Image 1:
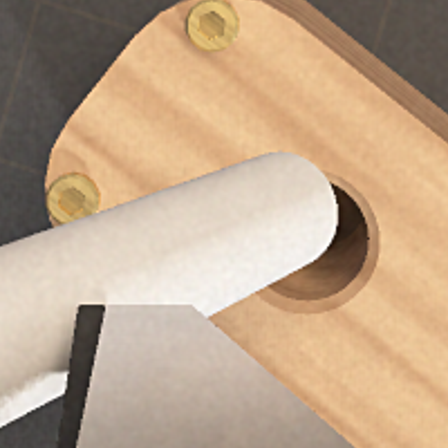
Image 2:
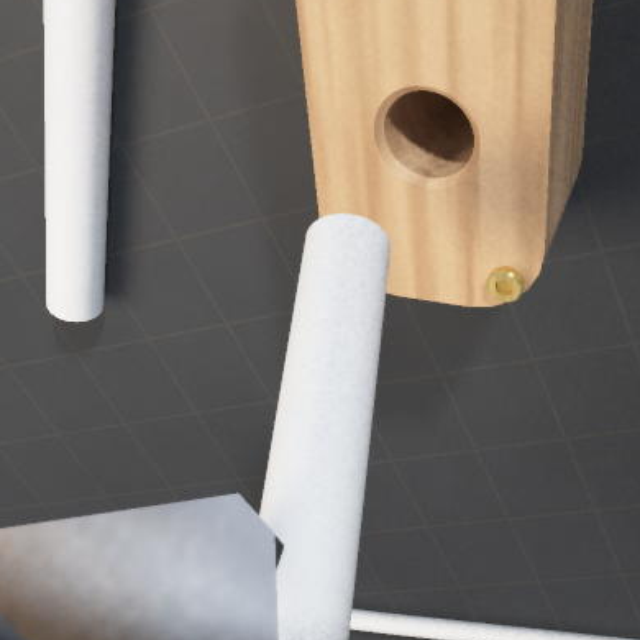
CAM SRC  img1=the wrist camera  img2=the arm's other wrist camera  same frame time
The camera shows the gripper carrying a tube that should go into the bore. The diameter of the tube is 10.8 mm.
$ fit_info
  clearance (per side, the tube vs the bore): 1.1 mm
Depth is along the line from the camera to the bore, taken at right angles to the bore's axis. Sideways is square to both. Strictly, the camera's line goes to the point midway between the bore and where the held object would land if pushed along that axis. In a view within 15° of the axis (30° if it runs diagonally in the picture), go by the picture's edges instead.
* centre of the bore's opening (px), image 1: (306, 241)
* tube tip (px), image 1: (282, 210)
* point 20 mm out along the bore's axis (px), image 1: (297, 286)
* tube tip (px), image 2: (348, 243)
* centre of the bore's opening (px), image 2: (426, 139)
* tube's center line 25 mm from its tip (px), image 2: (326, 405)
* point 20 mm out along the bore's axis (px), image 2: (380, 210)
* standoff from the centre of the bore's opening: 20 mm
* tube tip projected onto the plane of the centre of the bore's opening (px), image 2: (396, 170)
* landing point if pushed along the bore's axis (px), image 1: (292, 173)
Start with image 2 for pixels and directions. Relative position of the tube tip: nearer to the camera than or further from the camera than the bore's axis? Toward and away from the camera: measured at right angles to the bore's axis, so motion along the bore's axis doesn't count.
further
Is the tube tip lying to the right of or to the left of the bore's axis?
left
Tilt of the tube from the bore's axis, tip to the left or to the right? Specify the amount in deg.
18° left
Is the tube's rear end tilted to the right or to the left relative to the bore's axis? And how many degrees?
18° right
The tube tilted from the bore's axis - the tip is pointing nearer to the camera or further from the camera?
nearer
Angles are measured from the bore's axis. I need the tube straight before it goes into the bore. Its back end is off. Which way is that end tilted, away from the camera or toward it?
Away from the camera.
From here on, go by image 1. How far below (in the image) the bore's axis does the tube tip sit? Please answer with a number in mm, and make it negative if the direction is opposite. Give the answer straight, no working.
-7
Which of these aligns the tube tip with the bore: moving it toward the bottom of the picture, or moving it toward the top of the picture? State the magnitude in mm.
7 mm down
